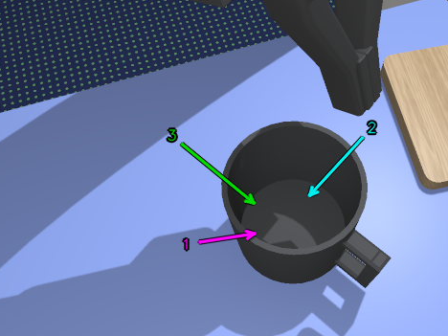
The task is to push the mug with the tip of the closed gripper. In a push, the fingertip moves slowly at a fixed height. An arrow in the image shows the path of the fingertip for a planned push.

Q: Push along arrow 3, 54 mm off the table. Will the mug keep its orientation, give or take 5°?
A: No
